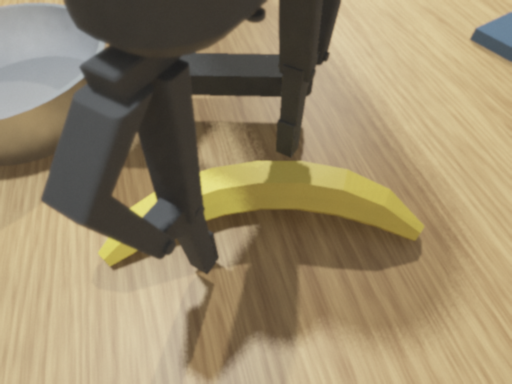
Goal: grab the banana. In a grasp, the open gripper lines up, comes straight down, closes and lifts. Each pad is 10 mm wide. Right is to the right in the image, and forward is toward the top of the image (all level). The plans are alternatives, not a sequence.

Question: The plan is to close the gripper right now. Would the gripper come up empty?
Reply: No.

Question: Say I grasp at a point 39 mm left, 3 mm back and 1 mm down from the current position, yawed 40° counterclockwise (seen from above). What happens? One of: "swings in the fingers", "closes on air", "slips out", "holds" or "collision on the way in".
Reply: holds

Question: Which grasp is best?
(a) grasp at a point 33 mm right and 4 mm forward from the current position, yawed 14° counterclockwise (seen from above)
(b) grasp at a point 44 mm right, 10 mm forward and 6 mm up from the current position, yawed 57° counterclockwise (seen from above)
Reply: (a)

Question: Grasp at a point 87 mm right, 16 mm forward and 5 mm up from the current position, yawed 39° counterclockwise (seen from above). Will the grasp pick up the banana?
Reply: No

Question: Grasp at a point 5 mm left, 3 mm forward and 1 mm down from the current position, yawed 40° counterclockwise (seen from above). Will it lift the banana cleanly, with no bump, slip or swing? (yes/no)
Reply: yes
